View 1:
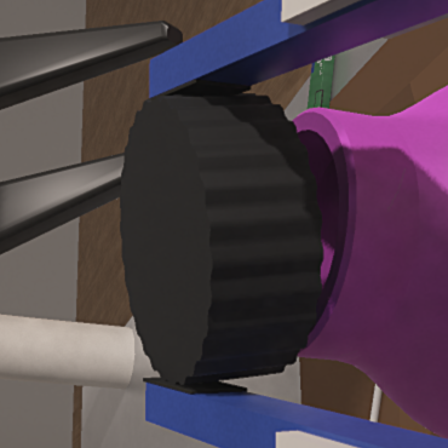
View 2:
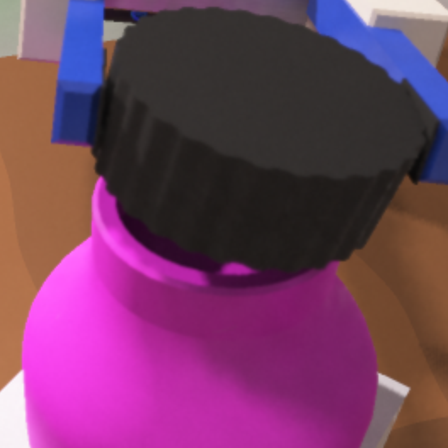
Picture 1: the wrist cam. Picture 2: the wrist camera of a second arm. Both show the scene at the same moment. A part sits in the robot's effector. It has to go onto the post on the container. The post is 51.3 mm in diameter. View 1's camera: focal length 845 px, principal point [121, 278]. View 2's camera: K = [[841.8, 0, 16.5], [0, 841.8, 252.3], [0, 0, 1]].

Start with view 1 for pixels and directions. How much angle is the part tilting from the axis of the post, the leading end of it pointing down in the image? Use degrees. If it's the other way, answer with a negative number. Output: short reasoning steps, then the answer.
Leading end at [254, 235]
20 mm back along its center line: [161, 242]
If it were straight, that would be at [160, 223]
The difference has a component of 18.4 px down in the image
At about 5.03 px/mm, that's 18.4 / 5.03 = 3.7 mm
Its tail end leans asin(3.7 / 20) = 11° that way, so its leading end points up in the image
=> -11
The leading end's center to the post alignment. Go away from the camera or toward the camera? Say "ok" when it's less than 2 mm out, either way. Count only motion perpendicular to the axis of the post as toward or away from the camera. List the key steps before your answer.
View 1: leading end at [254, 235], post at [290, 231]
View 2: leading end at [231, 171], post at [218, 201]
Let g be the gap along the axis, d the offset away from view 1's camera, and s the offset downward in view 1
s ≈ 1.7 mm
In view 1 it looks 7.0 mm out along the axis: 0.92 g + 0.4 d = 7.0
In view 2 it looks 6.2 mm out along the axis: 0.77 g - 0.64 d + 0.04 s = 6.2
Solving: g = 7.7 mm, d = -0.3 mm
=> ok
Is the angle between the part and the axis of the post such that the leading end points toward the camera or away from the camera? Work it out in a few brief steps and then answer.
If it were straight, the part would be seen about 69° from end-on
It's seen about 66° from end-on
Its tail end leans 69 - 66 = 3° toward the camera, so its leading end points away from the camera
=> away
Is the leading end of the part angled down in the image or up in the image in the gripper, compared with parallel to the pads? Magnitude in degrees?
5° up
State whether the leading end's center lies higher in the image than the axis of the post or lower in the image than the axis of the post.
lower
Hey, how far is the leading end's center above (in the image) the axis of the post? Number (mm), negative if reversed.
-1.7
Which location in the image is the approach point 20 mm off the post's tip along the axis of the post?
[198, 219]
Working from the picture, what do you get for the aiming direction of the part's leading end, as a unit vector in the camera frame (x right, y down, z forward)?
[0.96, -0.08, 0.26]
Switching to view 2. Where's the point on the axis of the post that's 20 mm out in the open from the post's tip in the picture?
[231, 120]
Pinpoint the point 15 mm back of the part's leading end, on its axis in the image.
[257, 107]
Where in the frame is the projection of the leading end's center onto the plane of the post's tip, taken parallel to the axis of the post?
[226, 201]
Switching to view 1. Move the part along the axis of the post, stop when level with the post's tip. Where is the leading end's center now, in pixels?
[289, 239]
